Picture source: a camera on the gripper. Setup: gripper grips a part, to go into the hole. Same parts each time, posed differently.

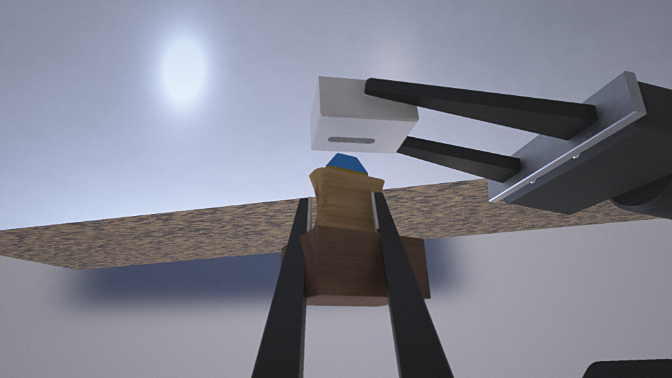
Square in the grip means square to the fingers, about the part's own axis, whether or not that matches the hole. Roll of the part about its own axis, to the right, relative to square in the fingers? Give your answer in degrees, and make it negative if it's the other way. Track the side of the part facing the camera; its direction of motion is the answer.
+32

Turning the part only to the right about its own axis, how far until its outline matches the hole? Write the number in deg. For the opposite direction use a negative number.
-18

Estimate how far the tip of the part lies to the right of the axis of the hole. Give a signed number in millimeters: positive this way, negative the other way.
-3.3

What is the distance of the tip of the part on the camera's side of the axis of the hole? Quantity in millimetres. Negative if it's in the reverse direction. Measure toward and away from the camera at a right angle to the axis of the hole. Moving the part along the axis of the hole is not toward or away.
+4.0

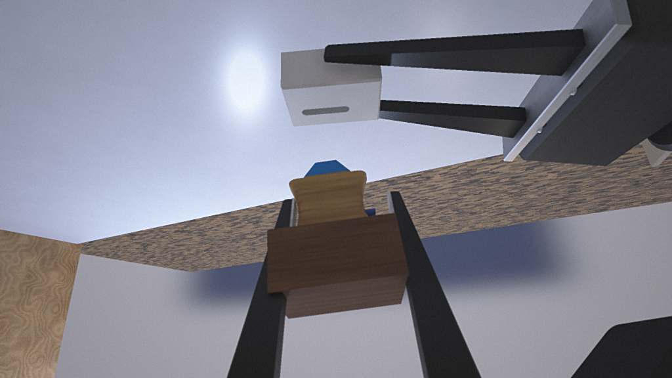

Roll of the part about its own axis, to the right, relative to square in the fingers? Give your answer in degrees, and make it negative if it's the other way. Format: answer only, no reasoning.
0

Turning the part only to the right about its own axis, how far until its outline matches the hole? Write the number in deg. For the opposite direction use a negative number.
0

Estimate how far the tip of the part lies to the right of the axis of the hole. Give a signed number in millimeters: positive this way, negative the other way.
-1.4

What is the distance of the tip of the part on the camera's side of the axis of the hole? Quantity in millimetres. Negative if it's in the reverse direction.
-5.0

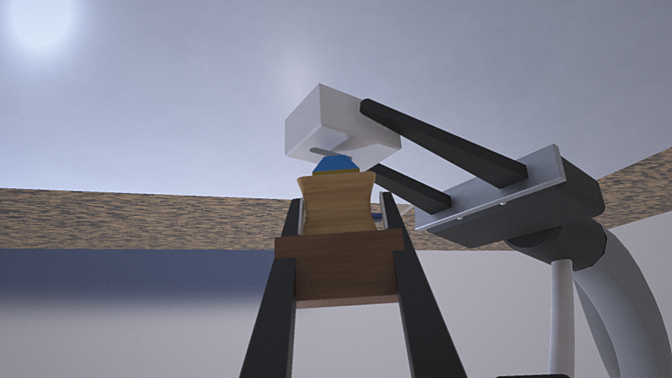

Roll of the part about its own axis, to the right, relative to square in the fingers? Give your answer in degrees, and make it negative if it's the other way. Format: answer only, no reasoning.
0

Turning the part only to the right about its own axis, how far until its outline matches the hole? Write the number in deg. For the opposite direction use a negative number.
+38

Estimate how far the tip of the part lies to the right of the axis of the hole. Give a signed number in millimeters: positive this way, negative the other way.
+1.6

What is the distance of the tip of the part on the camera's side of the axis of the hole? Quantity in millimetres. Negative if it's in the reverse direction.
+1.9

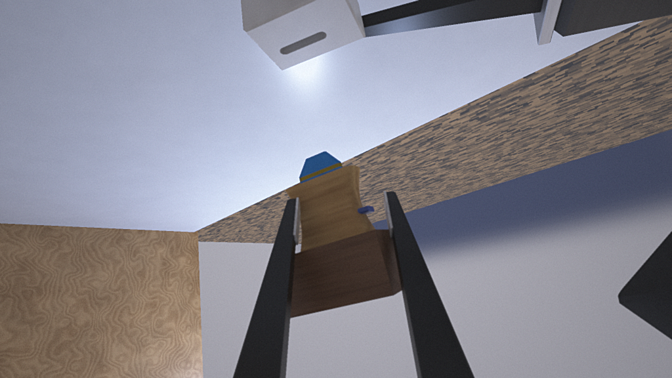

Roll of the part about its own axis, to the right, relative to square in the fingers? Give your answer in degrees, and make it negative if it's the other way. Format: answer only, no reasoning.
-23

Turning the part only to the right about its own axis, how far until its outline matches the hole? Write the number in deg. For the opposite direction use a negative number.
+5

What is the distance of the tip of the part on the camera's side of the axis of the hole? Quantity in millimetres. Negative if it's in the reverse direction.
-17.7

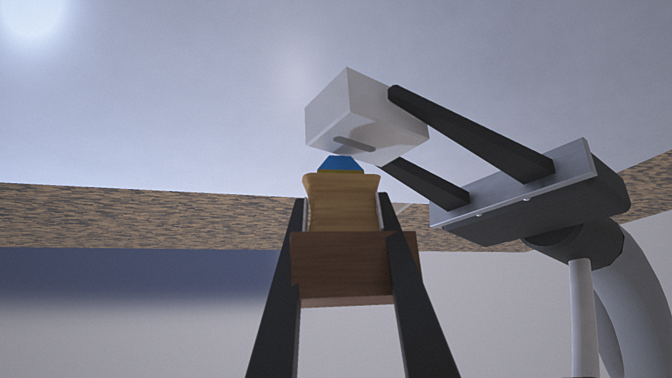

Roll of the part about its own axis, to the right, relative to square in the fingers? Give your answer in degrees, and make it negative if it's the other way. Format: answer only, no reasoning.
+13

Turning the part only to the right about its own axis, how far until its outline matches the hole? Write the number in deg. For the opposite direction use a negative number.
+26

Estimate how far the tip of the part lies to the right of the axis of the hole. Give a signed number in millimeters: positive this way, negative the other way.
-8.5

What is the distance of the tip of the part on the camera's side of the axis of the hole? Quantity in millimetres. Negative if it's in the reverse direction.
-9.4
